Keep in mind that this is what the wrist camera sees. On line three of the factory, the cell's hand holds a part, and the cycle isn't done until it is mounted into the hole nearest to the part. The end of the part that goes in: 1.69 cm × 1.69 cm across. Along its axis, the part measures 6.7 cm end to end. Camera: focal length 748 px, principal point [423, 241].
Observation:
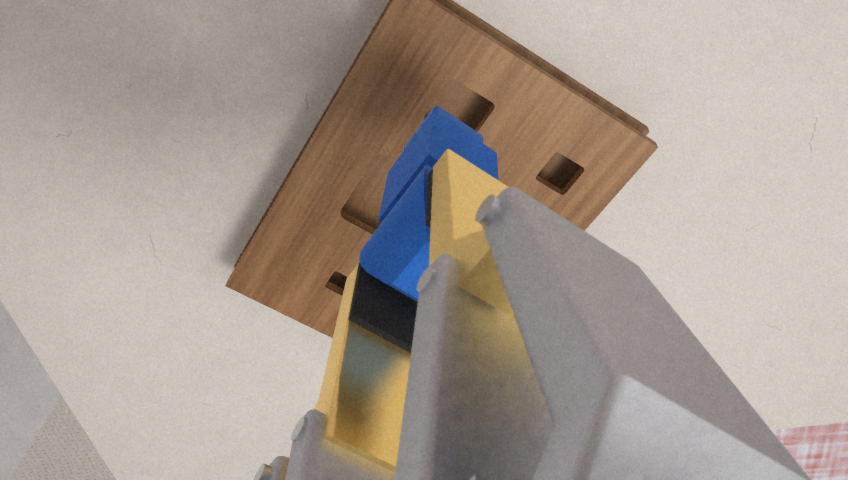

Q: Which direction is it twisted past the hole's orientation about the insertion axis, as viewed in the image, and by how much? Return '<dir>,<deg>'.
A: clockwise,2

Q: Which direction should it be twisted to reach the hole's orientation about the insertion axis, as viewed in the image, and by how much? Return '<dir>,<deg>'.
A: counterclockwise,2

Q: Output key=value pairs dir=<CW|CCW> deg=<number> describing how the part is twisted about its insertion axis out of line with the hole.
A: dir=CW deg=2

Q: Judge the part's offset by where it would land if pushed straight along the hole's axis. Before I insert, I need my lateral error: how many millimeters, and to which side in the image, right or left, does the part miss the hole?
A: 4.5 mm, left

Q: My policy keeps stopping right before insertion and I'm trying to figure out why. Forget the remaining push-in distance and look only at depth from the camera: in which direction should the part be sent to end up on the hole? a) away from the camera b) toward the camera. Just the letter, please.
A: a
